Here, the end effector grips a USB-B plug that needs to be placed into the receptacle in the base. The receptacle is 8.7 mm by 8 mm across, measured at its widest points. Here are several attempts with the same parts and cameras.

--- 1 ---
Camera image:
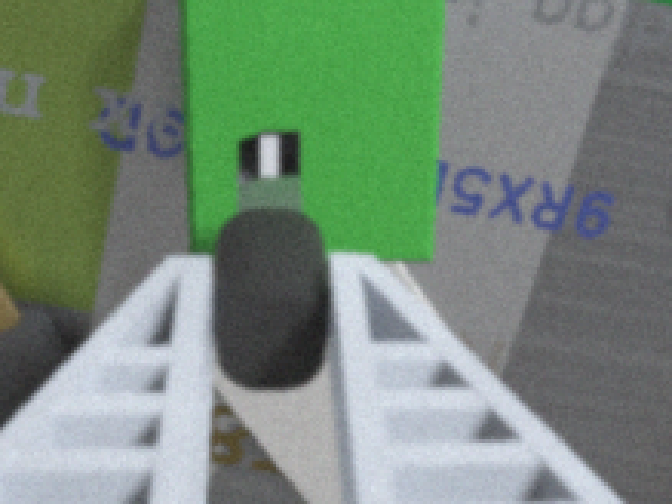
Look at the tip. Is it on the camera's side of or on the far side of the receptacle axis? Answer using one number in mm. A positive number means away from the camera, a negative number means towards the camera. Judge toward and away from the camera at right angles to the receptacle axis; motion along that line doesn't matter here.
0.0
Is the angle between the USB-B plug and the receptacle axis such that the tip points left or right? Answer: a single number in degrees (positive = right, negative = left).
0
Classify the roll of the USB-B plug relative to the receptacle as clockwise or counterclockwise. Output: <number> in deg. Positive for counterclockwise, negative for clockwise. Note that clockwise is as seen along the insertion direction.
0
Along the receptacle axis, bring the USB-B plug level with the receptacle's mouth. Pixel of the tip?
(268, 162)

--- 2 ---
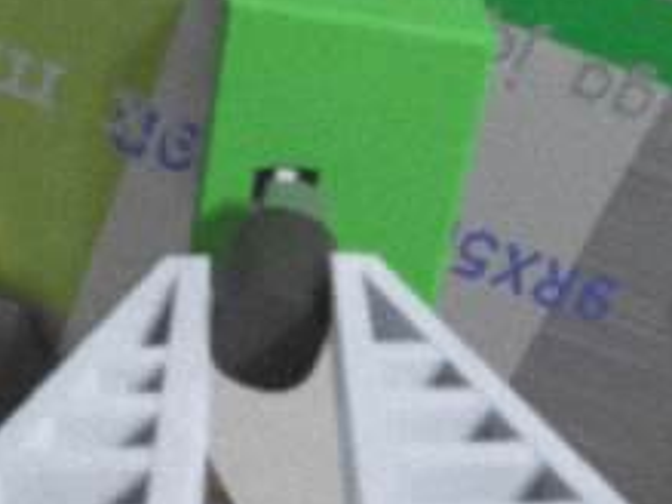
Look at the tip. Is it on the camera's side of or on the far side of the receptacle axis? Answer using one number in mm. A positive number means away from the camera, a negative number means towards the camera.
-1.4
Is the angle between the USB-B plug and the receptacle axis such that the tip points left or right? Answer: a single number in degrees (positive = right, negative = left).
3
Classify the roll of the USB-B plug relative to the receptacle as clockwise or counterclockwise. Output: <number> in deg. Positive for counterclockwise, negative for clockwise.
-12
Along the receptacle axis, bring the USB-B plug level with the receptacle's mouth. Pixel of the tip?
(291, 187)

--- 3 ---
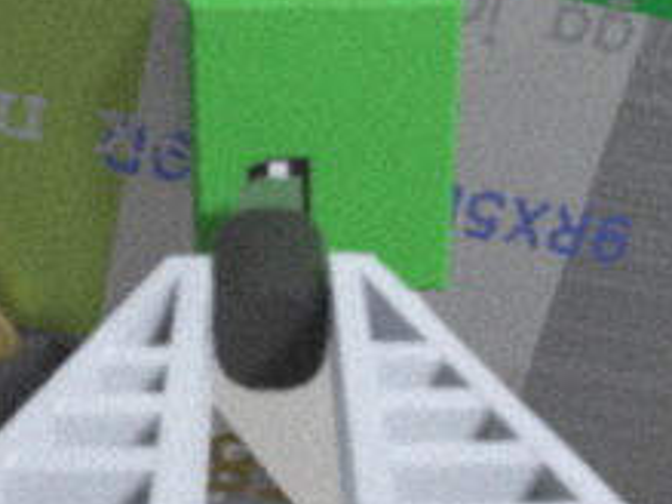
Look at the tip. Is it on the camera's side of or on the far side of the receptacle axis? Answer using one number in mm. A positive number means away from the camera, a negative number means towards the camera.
-1.0
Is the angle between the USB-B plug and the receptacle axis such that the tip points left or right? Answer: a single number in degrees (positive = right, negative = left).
0
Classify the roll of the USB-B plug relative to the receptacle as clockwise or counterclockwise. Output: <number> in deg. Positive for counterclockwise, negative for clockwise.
0
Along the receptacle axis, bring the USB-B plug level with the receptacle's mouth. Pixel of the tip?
(269, 182)

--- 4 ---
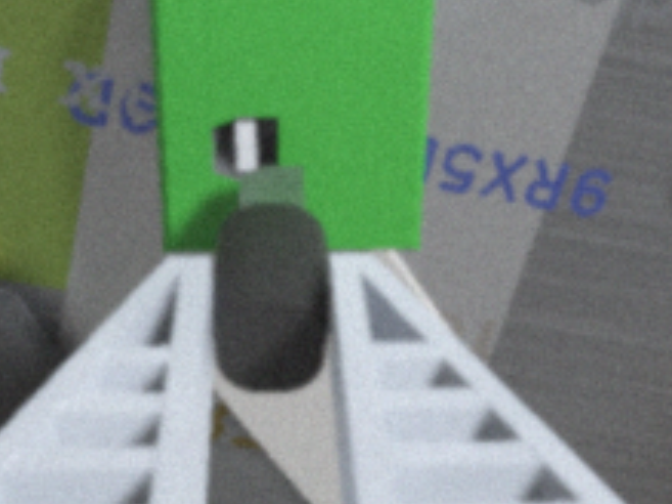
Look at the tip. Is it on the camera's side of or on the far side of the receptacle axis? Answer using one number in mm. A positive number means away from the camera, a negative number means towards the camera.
3.2
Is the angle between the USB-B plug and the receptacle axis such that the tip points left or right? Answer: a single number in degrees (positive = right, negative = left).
1
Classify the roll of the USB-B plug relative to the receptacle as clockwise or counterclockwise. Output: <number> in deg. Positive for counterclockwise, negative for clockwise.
0
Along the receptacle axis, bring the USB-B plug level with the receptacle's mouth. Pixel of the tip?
(272, 173)

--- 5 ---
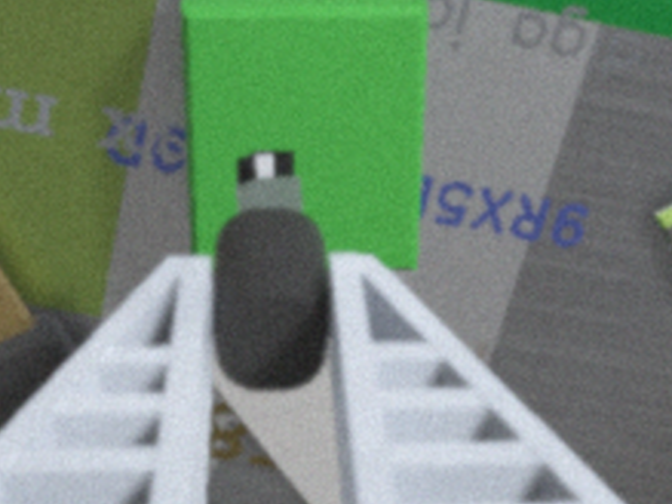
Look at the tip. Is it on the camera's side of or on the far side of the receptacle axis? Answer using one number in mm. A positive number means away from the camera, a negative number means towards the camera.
-7.2
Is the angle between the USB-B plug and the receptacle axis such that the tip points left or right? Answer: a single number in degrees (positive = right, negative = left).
0
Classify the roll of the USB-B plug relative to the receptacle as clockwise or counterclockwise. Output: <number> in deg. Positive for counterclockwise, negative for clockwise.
0
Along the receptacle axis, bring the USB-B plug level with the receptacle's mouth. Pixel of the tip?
(268, 131)

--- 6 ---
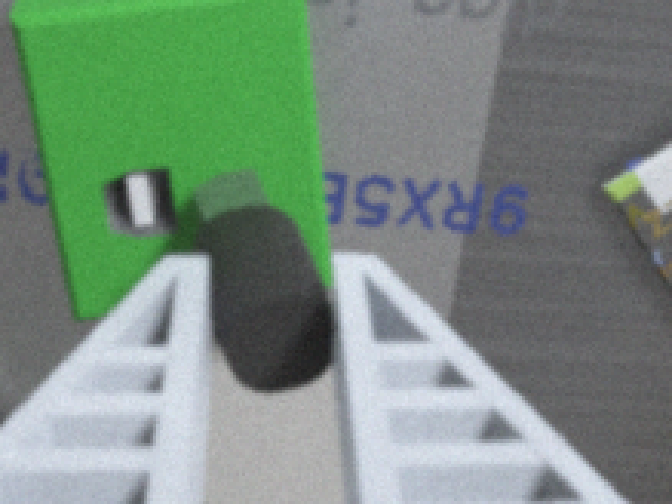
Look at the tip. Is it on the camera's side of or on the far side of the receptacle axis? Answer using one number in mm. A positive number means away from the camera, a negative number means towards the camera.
-0.4
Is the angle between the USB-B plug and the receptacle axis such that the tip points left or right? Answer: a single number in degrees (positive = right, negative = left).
-8
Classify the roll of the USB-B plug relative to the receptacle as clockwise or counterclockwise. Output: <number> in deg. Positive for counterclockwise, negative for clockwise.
1
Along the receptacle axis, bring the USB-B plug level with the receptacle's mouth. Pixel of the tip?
(227, 200)
